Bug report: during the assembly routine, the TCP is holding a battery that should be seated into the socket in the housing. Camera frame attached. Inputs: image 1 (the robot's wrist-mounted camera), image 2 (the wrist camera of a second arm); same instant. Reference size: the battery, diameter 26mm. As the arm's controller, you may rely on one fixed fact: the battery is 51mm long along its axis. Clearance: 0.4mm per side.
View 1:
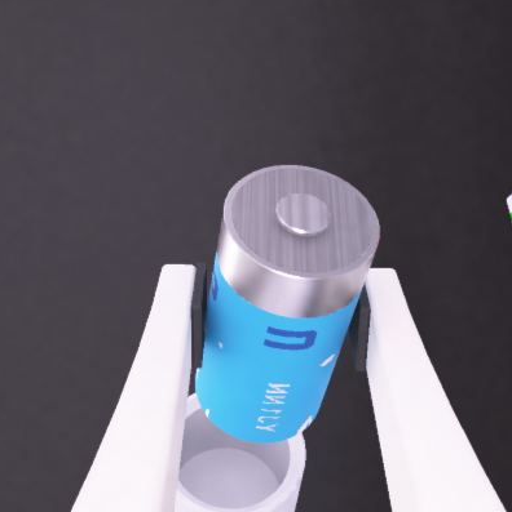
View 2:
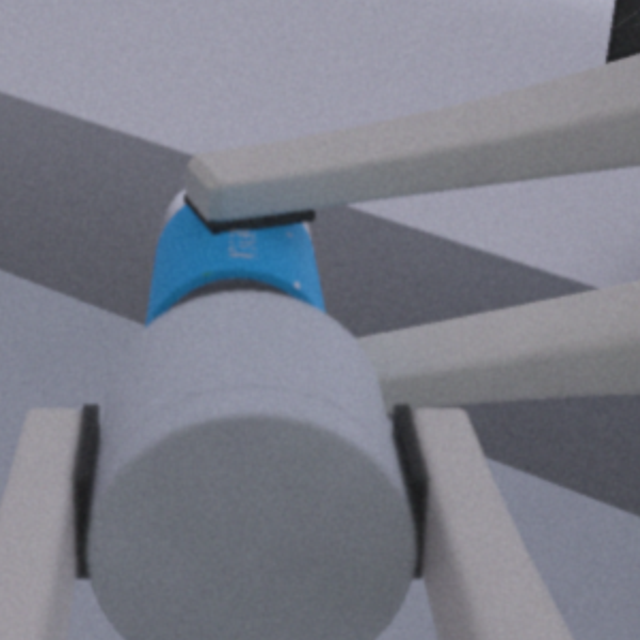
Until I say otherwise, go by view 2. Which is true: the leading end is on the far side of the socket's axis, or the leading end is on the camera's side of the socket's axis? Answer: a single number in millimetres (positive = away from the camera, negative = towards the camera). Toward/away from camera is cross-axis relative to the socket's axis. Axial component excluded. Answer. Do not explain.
4
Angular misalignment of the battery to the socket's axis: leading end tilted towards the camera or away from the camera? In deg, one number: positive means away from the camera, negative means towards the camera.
-4
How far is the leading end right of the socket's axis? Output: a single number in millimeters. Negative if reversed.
0
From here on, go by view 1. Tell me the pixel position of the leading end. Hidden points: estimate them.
(258,386)
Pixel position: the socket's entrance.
(231,447)
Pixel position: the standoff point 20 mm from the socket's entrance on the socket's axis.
(236,397)
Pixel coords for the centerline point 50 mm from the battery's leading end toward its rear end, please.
(302,217)
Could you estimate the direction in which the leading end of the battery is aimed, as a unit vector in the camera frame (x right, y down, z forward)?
[-0.14, 0.70, 0.70]
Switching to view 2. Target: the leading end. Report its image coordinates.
(237,358)
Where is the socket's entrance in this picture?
(243,416)
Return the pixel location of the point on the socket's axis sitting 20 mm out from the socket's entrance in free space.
(239,344)
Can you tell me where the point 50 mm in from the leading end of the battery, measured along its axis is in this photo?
(234,245)
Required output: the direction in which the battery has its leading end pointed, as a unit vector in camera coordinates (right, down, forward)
[-0.01, 0.35, -0.94]
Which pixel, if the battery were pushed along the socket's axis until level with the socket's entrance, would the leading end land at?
(241,446)
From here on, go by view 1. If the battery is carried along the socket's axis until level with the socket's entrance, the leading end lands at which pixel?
(250,447)
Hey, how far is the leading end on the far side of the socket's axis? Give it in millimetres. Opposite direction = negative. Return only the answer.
1
